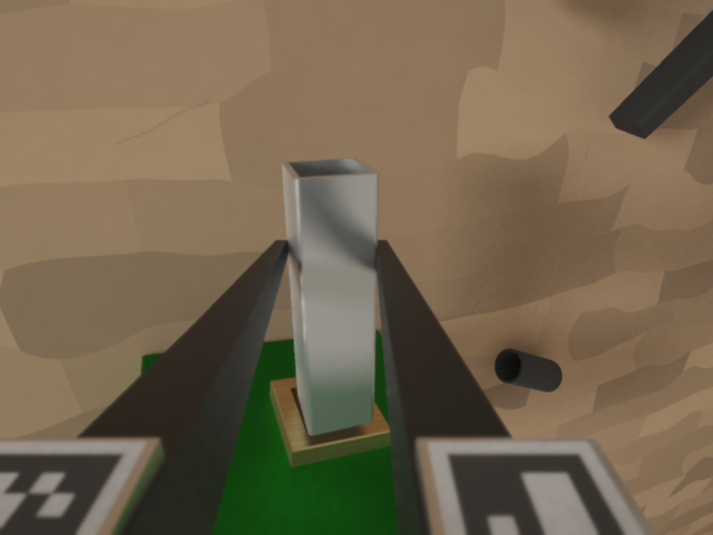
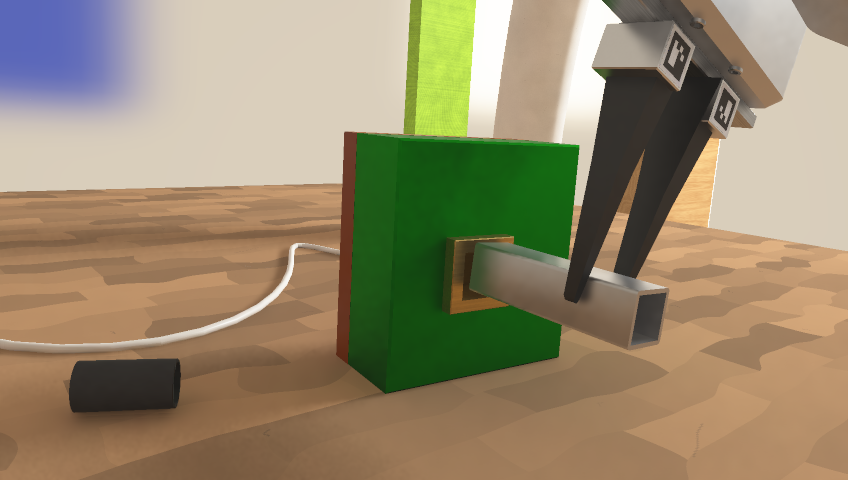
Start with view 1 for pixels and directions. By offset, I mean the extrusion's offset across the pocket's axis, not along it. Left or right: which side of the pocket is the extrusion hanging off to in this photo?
right

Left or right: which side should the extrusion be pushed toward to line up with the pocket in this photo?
left

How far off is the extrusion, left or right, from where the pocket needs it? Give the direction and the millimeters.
1.9 mm right

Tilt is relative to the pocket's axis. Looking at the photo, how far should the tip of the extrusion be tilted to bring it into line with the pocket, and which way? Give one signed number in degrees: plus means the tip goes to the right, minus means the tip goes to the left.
-7°

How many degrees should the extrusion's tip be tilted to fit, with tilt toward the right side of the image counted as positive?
-7°

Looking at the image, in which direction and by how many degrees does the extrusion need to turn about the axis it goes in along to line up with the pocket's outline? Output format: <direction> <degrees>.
counterclockwise 4

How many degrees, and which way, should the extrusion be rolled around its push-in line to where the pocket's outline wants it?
4° counterclockwise.

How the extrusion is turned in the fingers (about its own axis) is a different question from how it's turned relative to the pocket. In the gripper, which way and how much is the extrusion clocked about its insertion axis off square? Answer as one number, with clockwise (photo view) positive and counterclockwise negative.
-17°

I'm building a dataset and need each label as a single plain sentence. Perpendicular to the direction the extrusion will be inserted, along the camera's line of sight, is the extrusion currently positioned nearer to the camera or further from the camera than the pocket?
It is positioned nearer to the camera.

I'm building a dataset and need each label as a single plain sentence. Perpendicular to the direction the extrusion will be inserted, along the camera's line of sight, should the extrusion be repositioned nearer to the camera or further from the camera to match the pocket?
It should be repositioned further from the camera.

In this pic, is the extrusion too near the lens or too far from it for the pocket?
Too near

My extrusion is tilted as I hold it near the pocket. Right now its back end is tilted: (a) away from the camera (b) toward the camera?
b
